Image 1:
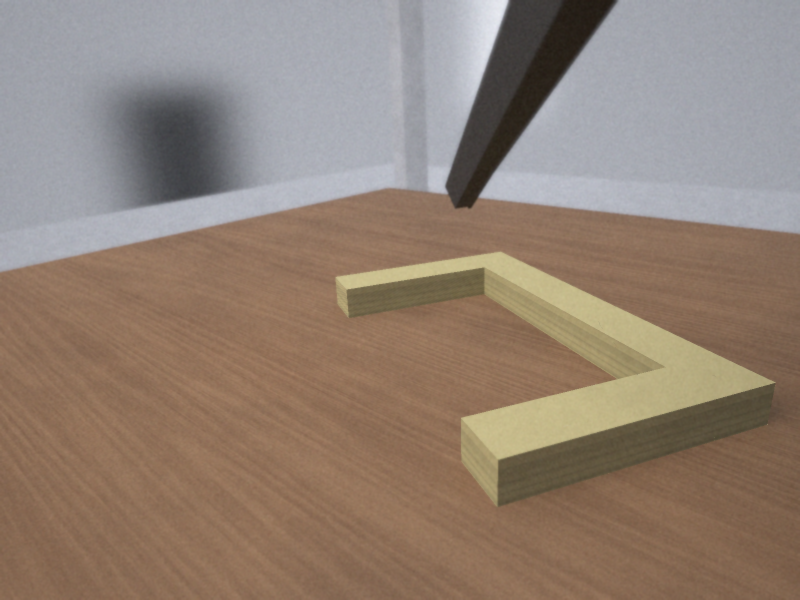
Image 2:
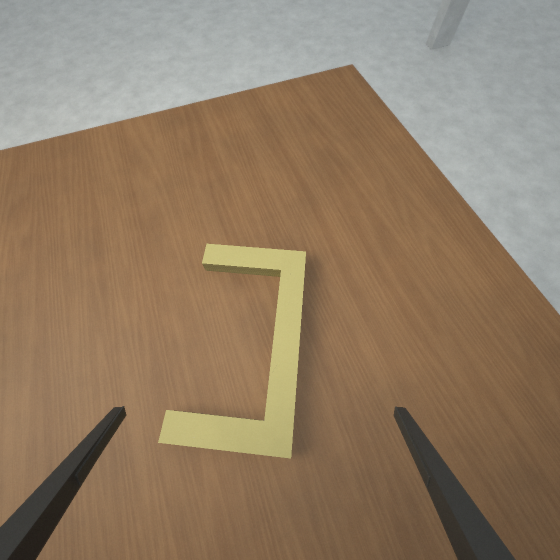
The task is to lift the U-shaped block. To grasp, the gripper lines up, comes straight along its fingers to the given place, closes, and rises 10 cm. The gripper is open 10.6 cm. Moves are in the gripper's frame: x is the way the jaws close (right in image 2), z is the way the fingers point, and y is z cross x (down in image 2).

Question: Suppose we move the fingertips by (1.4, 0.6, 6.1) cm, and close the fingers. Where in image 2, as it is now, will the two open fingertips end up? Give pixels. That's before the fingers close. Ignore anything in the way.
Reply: (201, 340) and (379, 340)

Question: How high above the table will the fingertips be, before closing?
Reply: 0.9 cm

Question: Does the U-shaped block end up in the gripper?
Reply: Yes.

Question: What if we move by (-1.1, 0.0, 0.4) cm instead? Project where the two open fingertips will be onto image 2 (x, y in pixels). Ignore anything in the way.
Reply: (103, 402) and (362, 403)

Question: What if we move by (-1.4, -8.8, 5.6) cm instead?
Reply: (122, 176) and (345, 174)
